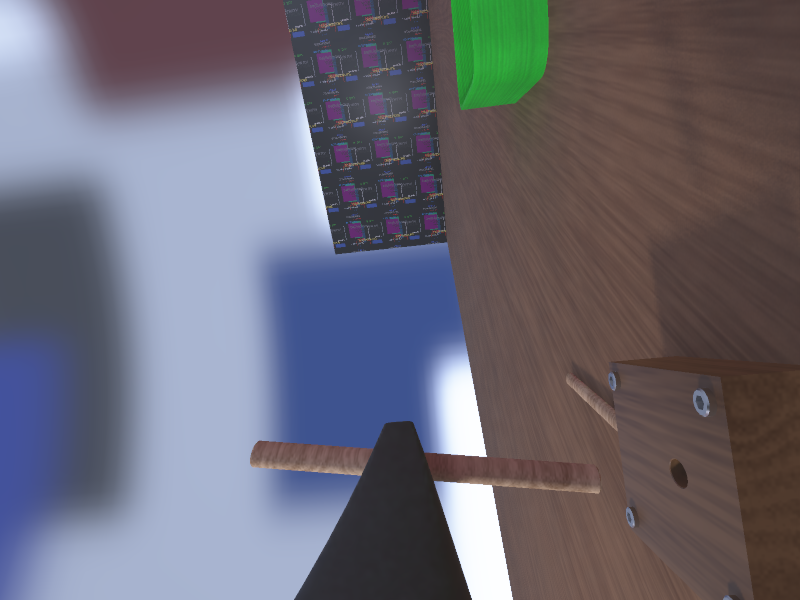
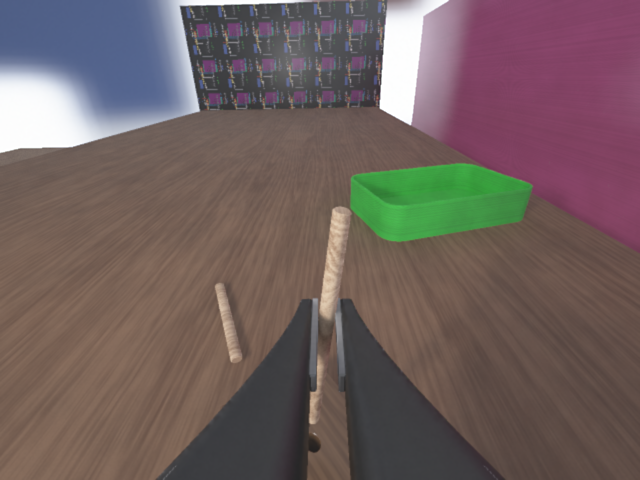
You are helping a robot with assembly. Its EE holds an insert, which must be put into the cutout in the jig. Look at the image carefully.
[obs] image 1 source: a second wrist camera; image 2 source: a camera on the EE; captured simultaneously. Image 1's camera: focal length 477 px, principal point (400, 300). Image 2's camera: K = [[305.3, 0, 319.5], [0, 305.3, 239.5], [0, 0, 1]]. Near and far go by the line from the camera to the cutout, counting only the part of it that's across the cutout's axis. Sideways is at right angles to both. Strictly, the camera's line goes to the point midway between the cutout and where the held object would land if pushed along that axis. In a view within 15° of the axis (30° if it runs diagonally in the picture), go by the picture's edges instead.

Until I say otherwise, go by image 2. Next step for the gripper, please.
Tilt the insert's rear end 8° left and 4° toward the camera, pivoting on its leading end. Twist it 34° counterclockwise, as seen from its rear end. Shift the insert 0.7 mm left and 0.6 mm away from the camera. Then guide it straight in.
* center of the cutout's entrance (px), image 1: (678, 473)
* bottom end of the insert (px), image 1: (597, 478)
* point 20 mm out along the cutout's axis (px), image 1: (592, 479)
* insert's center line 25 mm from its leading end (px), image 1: (492, 471)
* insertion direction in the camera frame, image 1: [0.99, -0.10, -0.07]
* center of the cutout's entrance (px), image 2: (312, 442)
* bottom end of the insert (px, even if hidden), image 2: (312, 416)
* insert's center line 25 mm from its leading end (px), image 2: (319, 368)
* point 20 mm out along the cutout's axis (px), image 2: (310, 413)
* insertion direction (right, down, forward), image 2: [0.02, 0.88, 0.47]
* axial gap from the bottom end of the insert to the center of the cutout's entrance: 19.0 mm
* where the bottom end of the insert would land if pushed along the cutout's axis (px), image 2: (314, 443)
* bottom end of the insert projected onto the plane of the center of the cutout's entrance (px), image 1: (679, 473)
